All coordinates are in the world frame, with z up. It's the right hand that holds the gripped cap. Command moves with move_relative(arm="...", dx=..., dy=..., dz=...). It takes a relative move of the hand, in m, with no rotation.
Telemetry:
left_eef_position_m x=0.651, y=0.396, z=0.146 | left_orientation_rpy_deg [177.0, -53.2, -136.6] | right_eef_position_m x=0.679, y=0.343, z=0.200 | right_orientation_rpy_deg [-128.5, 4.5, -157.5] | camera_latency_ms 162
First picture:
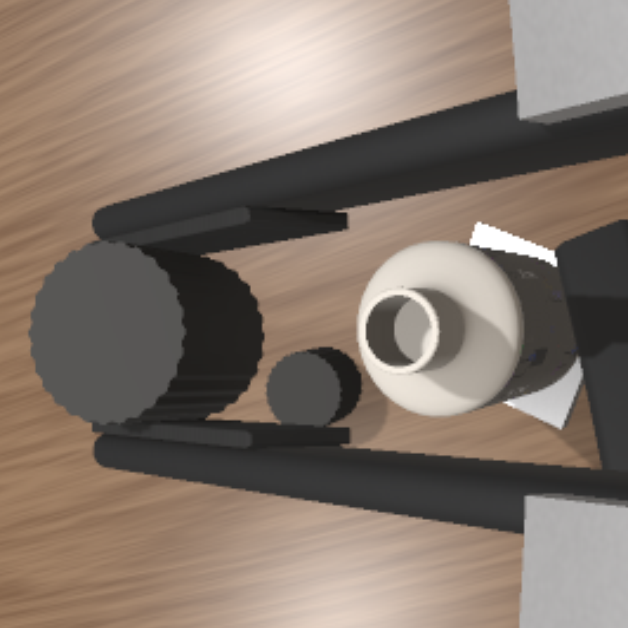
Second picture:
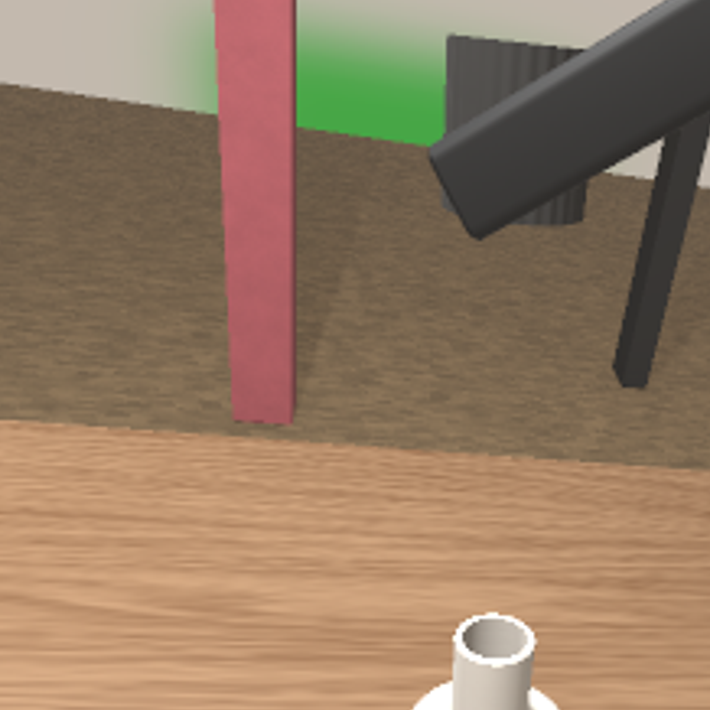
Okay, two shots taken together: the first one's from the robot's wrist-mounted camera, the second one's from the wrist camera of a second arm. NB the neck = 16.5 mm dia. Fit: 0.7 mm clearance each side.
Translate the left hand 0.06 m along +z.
move_relative(arm="left", dx=0.000, dy=0.000, dz=0.060)

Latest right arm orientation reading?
[-128.5, 4.5, -157.5]
